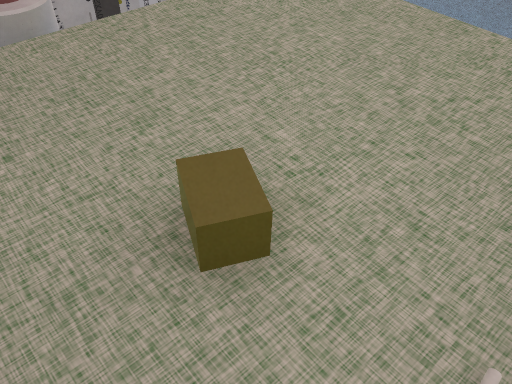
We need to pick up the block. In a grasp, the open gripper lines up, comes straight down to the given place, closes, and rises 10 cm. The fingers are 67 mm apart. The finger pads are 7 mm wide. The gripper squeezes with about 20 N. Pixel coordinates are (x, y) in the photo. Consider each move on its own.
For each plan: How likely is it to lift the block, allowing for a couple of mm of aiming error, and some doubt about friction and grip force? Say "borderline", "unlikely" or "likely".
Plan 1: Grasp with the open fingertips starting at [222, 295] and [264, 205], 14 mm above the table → unlikely
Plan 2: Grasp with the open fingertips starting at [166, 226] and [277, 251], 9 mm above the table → borderline
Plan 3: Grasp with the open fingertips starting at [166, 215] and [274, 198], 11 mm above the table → likely
